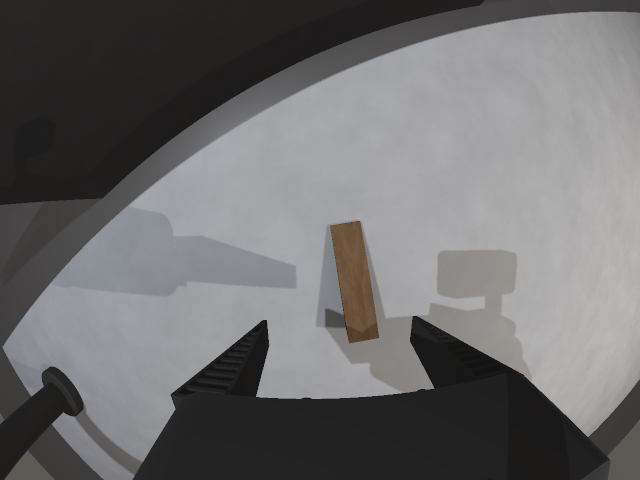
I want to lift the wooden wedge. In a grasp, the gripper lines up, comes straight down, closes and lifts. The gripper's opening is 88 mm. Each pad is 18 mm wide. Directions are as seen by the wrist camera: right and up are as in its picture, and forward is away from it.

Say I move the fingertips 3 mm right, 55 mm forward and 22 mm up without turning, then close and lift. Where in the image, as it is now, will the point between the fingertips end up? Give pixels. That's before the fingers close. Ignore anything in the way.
(339, 283)

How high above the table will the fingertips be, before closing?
23 mm

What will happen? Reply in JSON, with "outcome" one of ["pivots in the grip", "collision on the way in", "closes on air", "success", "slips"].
{"outcome": "closes on air"}

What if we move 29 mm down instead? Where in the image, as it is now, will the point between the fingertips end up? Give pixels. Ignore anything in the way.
(340, 374)

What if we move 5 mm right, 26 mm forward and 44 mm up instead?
(345, 257)
